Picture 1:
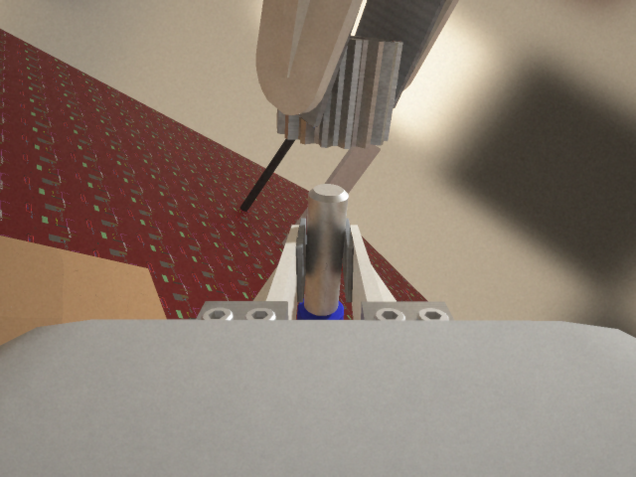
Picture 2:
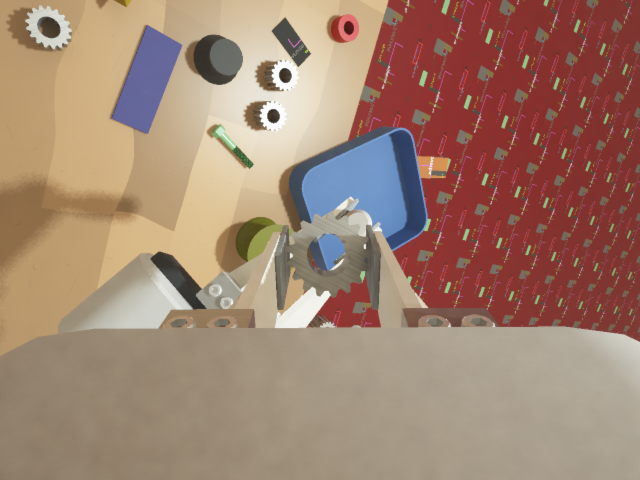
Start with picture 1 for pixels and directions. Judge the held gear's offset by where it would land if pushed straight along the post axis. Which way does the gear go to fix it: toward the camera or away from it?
Away from the camera, 19.0 mm.

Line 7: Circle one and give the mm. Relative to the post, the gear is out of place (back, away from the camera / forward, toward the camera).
Forward, toward the camera, 19.0 mm

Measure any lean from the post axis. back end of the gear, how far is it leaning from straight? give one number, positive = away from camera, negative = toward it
+2°

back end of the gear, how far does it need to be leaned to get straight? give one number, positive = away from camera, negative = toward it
-2°
